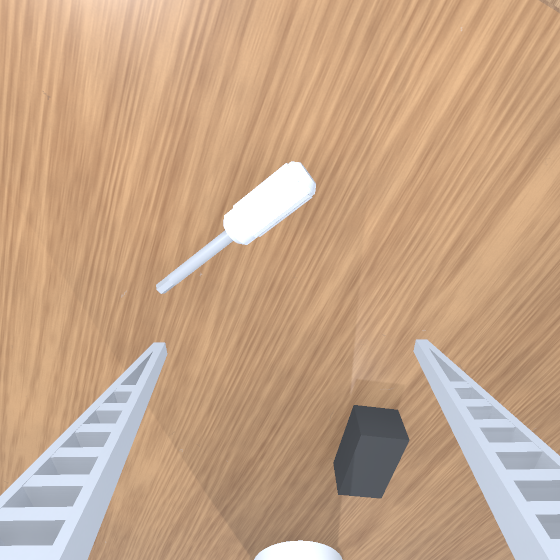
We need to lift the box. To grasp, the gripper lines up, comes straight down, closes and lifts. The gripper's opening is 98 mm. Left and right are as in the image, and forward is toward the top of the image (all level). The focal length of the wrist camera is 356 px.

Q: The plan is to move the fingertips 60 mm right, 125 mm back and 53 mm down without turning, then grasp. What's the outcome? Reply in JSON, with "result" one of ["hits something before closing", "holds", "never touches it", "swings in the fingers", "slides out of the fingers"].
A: {"result": "holds"}

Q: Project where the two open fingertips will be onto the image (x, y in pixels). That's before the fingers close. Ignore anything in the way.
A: (301, 442) and (443, 441)

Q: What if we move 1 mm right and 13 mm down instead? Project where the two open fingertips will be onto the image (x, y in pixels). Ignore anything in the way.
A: (176, 328) and (405, 325)

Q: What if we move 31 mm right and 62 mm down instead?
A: (254, 276) and (432, 274)

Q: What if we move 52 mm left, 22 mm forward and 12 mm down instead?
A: (34, 285) and (282, 283)

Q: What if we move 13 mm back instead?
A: (170, 372) and (409, 370)

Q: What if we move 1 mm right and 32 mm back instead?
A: (179, 406) and (403, 404)

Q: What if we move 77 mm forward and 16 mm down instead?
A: (144, 132) and (439, 129)

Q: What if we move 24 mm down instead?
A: (180, 314) and (396, 312)
